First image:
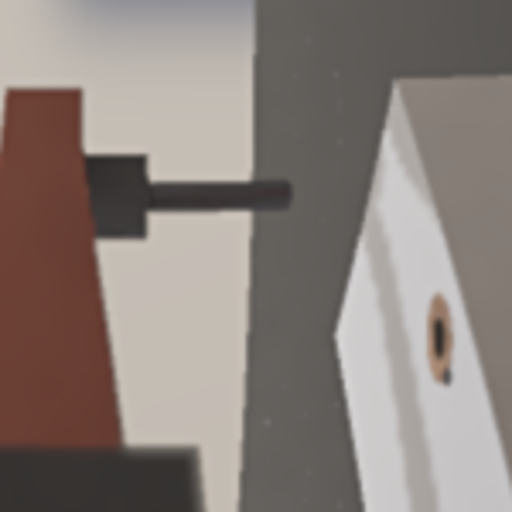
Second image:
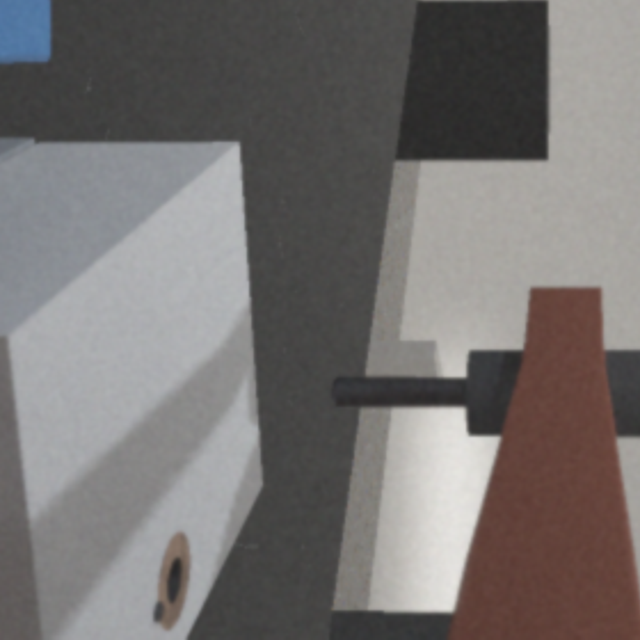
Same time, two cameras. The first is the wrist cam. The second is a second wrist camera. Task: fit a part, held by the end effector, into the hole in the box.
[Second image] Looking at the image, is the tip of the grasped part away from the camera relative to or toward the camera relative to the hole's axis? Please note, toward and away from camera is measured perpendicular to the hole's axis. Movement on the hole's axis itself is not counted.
away

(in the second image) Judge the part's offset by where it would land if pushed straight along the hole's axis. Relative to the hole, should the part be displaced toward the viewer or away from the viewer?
Toward the viewer

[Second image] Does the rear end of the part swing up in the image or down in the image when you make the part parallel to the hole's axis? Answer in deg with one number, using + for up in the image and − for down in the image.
0

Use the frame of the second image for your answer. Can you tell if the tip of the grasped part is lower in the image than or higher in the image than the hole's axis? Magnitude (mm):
higher, 21.3 mm

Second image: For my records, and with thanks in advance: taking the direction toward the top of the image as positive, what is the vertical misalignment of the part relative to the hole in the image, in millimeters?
+21.3 mm
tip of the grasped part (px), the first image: (290, 195)
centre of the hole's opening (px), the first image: (439, 338)
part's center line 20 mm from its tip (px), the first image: (130, 197)
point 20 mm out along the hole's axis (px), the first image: (252, 348)
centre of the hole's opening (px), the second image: (174, 580)
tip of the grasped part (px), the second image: (333, 391)
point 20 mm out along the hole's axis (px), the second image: (357, 582)
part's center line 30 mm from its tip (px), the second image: (560, 392)
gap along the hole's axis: 11.5 mm
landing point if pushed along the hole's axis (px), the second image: (248, 391)
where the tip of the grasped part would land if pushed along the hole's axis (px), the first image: (379, 192)
